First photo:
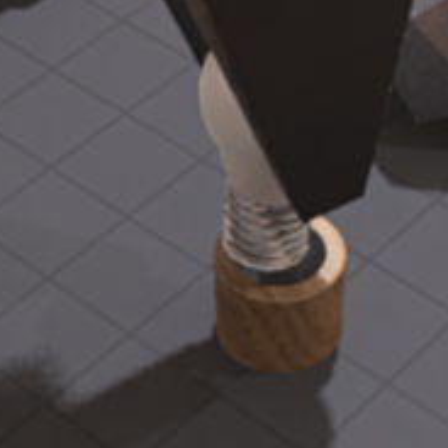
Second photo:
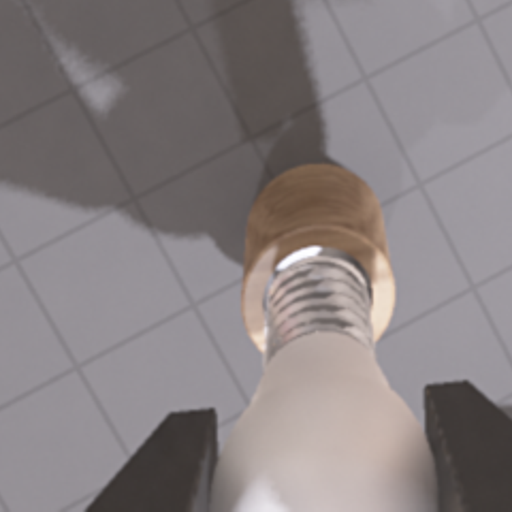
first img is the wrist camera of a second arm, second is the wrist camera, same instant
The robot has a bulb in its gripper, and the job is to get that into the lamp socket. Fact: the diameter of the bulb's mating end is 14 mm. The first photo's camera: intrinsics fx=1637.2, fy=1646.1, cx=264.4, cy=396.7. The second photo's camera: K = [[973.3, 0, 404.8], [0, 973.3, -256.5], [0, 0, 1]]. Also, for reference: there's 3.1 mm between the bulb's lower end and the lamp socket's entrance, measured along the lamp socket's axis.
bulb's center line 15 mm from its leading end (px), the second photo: (320, 389)
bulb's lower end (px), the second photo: (317, 297)
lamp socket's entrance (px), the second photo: (318, 300)
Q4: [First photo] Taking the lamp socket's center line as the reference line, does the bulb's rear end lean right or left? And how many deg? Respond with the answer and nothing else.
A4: 5 deg right
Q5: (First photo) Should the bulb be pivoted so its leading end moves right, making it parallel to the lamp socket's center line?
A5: yes
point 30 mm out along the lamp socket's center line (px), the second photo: (325, 480)
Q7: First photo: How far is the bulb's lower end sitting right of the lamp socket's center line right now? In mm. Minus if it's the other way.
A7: -2.2
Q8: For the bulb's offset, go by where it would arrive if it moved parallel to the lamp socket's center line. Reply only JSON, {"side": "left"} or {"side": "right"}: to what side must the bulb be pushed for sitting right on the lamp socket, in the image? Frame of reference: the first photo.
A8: {"side": "right"}
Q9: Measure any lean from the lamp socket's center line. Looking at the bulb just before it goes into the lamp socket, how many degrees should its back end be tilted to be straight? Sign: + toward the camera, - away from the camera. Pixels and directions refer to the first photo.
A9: +2°
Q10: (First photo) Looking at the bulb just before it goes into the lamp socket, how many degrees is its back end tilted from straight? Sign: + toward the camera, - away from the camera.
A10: -2°
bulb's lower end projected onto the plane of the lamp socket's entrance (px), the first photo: (265, 257)
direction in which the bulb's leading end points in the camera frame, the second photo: [-0.11, -0.18, 0.98]
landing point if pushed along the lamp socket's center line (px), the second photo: (317, 283)
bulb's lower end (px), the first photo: (265, 243)
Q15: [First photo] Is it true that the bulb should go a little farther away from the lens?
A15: Yes
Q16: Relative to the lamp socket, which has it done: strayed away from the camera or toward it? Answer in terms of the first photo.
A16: toward
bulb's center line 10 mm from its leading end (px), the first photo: (270, 194)
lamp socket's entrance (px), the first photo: (279, 251)
